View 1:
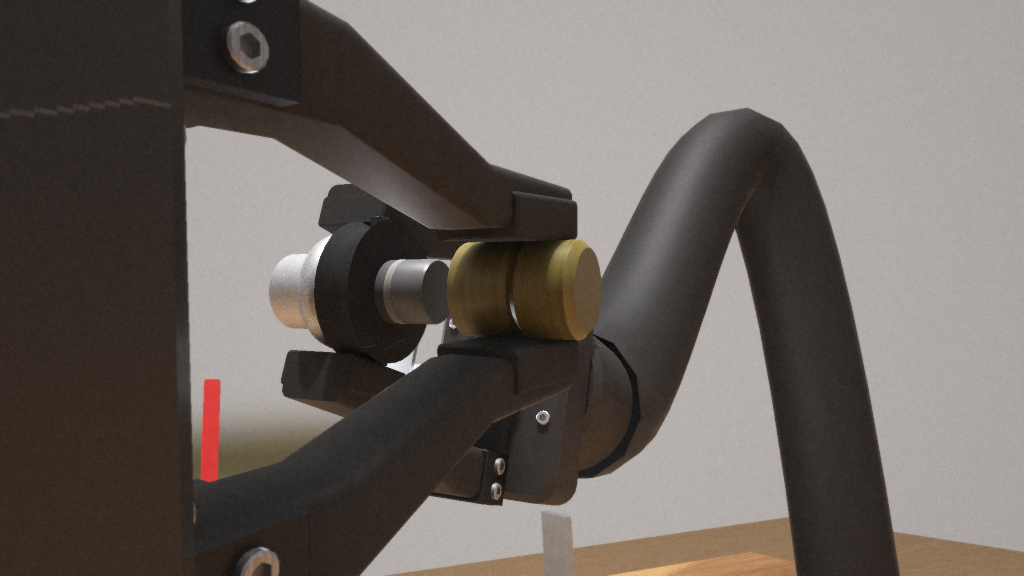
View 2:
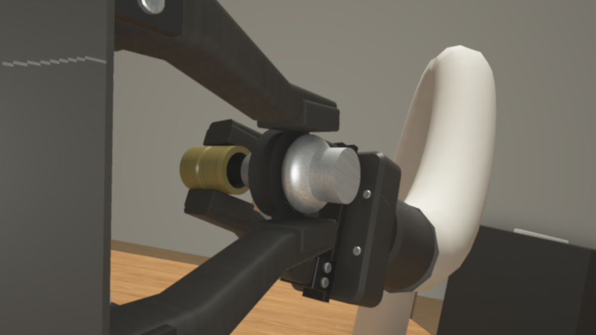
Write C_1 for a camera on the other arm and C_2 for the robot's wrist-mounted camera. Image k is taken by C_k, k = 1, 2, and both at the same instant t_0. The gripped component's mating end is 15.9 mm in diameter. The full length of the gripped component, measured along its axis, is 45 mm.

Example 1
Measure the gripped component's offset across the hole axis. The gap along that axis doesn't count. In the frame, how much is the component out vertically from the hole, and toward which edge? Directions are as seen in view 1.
0.7 mm, toward the bottom edge
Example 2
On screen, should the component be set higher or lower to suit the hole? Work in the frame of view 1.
higher
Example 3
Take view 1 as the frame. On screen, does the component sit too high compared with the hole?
No
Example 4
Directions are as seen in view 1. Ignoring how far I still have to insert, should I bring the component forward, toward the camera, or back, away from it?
I should bring it forward.
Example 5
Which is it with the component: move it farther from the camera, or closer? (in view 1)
Move it closer to the camera, 2.3 mm.
